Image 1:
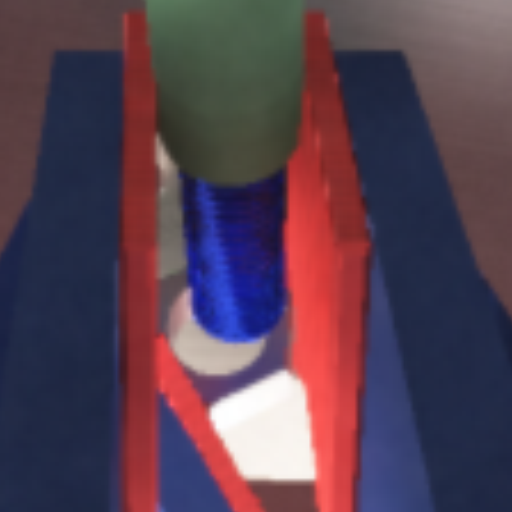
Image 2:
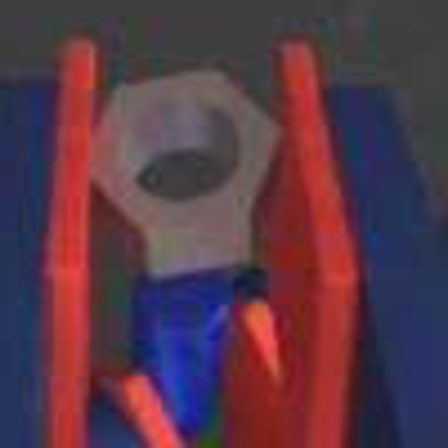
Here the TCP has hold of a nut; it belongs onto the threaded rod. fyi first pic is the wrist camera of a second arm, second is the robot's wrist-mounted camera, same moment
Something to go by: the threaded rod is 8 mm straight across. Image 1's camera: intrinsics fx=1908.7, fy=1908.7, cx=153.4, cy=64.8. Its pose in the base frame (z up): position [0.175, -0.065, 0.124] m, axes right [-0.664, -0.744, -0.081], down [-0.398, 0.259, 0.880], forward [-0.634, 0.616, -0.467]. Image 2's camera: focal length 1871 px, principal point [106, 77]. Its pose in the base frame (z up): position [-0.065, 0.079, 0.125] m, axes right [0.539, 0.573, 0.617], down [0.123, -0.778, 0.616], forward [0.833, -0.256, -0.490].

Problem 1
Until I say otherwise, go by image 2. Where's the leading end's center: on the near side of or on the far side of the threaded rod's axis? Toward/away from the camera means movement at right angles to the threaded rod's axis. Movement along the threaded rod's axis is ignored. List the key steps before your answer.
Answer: Image 2: leading end at [187, 198], threaded rod at [182, 288]
Image 1: leading end at [217, 326], threaded rod at [238, 303]
Let g be the gap along the axis, d the offset away from image 2's camera, and s the offset to the right in image 2
s ≈ -0.3 mm
In image 2 it looks 6.8 mm out along the axis: 0.39 g + 0.92 d = 6.8
In image 1 it looks 1.9 mm out along the axis: 0.47 g - 0.69 d + 0.55 s = 1.9
Solving: g = 9.4 mm, d = 3.4 mm
Final answer: Far side
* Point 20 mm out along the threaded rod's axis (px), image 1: [243, 408]
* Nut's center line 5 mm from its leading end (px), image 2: [182, 162]
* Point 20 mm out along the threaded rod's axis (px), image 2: [193, 174]
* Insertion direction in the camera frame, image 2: [0.00, 0.49, 0.87]
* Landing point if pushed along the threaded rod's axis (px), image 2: [182, 249]
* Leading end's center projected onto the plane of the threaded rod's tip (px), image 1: [214, 274]
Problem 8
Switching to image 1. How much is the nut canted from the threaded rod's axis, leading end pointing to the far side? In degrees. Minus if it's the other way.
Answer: -8
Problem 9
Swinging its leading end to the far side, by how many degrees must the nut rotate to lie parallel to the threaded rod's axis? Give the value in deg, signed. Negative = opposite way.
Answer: +8
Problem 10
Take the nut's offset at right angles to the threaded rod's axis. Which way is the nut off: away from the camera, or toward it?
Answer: away
